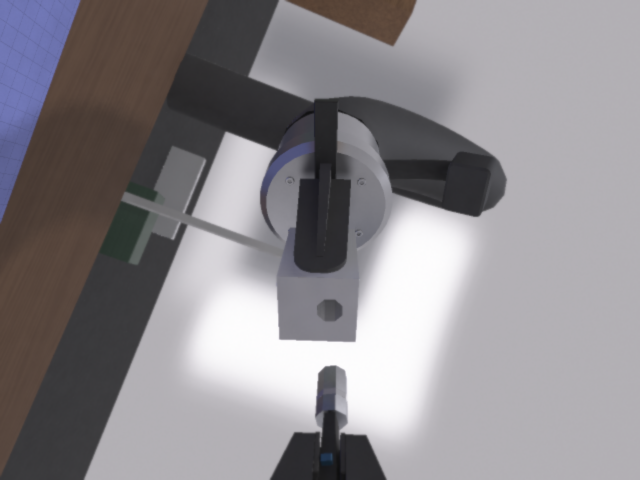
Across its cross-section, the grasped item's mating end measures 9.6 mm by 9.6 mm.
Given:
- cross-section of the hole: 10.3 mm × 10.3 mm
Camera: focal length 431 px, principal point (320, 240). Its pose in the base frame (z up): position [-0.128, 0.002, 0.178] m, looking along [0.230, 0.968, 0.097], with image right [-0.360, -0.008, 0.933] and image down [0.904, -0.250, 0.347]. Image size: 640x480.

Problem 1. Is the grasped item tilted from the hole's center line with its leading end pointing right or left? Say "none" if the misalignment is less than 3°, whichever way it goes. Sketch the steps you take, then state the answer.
Leading end at (332, 374)
30 mm back along its center line: (330, 456)
If it were straight, that would be at (331, 448)
The difference has a component of 0.0 px right
At about 3.55 px/mm, that's 0.0 / 3.55 = 0.0 mm
Its tail end leans asin(0.0 / 30) = 0° that way
Answer: none

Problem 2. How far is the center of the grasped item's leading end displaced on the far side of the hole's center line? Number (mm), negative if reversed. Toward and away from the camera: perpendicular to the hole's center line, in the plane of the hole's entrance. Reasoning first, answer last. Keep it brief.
Leading end at (332, 374), hole at (329, 310)
Gap along the axis ≈ 30.0 mm
Pushed straight in, it lands at (333, 324)
Its miss has a component of 13.4 px away from the camera
Scale that way ≈ 2.08 px/mm
Offset = 13.4 / 2.08 = 6.4 mm
Answer: 6.4

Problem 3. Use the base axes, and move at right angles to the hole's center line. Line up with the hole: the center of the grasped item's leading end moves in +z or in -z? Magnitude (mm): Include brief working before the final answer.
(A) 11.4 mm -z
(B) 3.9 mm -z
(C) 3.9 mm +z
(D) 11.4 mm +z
Move right ≈ -1.8 mm, along [-0.34, -0.05, 0.94]
Move away from the camera ≈ -6.4 mm, along [0.93, 0.16, 0.34]
z: -1.8 × 0.94 + -6.4 × 0.34 = -3.9 mm
Answer: B

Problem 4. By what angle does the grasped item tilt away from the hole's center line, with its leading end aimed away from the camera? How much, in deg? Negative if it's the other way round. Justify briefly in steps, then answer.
If it were straight, the grasped item would be seen about 41° from end-on
It's seen about 48° from end-on
Its tail end leans 48 - 41 = 7° away from the camera, so its leading end points towards the camera
Answer: -7

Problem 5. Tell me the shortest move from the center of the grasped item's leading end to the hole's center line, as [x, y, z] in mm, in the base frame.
[-5.3, -0.9, -3.9]

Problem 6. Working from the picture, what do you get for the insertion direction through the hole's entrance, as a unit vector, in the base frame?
[-0.17, 0.99, -0.01]

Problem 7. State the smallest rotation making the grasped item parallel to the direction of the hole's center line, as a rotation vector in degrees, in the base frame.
[2, 0, -6]
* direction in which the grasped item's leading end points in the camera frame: [0.04, -0.51, 0.86]
